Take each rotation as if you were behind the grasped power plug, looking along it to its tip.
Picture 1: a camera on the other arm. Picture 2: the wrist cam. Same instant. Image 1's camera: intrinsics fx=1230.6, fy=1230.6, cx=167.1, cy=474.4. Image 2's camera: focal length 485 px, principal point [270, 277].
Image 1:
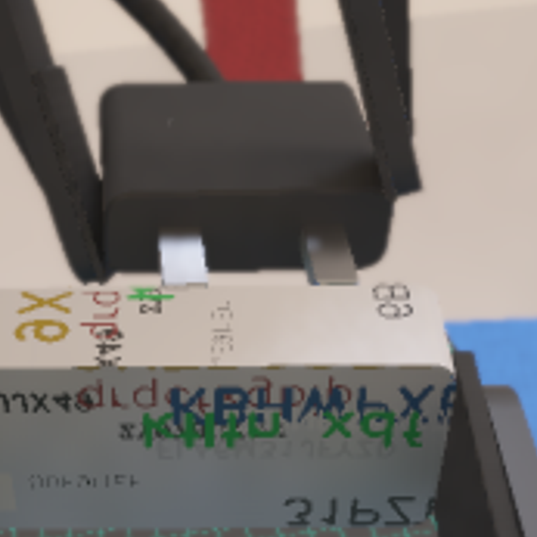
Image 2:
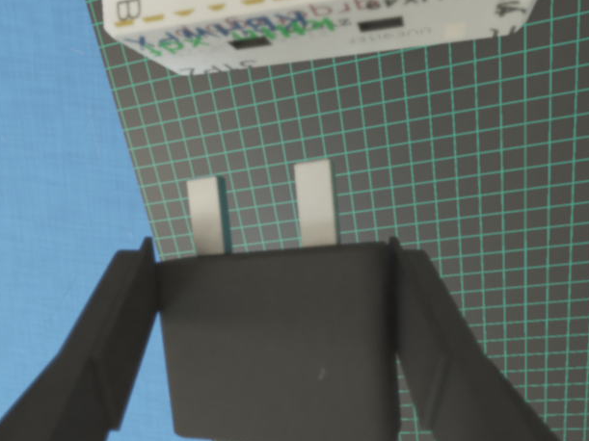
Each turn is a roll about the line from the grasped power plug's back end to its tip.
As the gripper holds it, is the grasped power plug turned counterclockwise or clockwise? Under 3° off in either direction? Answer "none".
Counterclockwise
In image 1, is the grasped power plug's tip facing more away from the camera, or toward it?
Toward
